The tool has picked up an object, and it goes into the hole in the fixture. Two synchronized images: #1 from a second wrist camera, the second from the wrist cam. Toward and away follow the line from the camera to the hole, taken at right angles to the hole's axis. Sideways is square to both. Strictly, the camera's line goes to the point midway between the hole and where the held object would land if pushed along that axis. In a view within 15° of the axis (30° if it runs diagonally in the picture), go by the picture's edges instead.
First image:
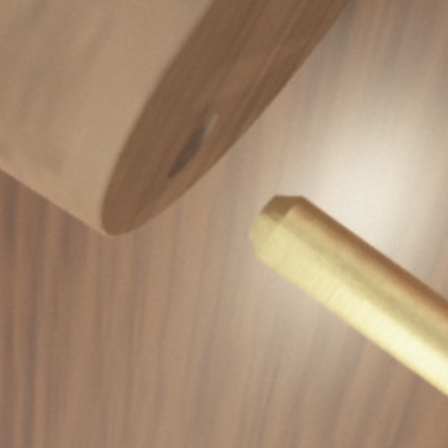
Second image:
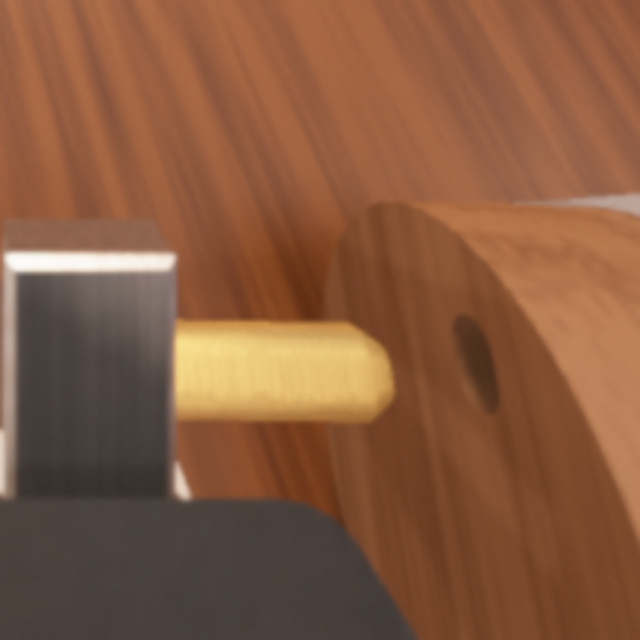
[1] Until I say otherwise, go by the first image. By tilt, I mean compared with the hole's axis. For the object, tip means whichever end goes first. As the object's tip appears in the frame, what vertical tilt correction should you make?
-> Tip tilted down

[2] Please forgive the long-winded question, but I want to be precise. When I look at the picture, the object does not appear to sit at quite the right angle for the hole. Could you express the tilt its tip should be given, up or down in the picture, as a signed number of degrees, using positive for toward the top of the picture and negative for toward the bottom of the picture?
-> -2°

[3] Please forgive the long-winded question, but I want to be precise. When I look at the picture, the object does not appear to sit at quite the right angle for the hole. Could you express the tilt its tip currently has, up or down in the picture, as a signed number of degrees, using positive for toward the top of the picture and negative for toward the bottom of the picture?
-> +2°

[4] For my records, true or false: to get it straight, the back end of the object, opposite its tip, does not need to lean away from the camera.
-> False

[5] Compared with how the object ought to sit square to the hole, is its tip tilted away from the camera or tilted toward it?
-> Away from the camera

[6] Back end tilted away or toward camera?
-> toward

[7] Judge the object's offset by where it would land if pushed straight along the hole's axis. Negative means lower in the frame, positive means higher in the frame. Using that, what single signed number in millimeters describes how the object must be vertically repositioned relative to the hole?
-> +3 mm

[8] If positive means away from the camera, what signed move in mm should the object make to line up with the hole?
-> +5 mm
